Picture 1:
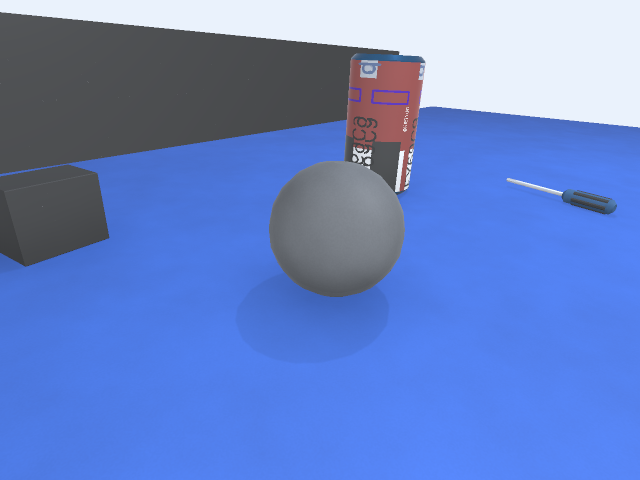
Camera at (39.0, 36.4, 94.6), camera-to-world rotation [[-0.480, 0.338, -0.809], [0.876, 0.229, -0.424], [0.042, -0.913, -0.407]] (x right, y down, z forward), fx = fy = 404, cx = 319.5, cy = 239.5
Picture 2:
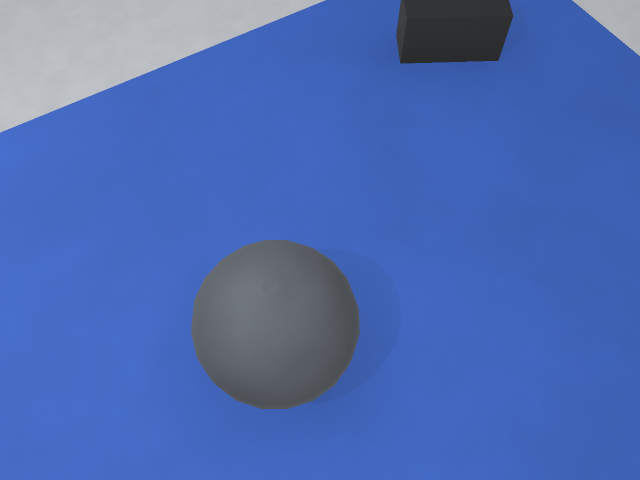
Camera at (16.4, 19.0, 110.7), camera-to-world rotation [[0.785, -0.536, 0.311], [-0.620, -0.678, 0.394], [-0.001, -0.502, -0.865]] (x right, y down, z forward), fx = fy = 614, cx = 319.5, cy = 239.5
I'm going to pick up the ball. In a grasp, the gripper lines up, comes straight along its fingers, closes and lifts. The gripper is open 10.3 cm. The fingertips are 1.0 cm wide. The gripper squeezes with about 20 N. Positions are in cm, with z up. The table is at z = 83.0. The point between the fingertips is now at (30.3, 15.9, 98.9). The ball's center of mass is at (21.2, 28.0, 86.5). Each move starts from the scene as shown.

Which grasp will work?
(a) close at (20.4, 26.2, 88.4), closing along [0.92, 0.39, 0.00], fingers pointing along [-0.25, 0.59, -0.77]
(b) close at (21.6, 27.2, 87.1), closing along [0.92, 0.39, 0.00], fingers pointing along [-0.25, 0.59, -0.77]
(b)

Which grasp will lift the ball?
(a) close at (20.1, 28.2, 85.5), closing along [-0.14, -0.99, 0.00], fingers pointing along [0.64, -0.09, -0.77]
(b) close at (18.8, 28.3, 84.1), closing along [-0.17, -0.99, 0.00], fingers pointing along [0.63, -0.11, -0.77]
(a)

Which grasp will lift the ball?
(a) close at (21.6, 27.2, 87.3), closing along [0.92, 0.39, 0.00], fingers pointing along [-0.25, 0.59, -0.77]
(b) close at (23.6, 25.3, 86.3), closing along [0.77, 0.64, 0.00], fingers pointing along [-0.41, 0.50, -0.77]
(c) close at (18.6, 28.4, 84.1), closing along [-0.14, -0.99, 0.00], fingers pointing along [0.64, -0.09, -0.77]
(a)
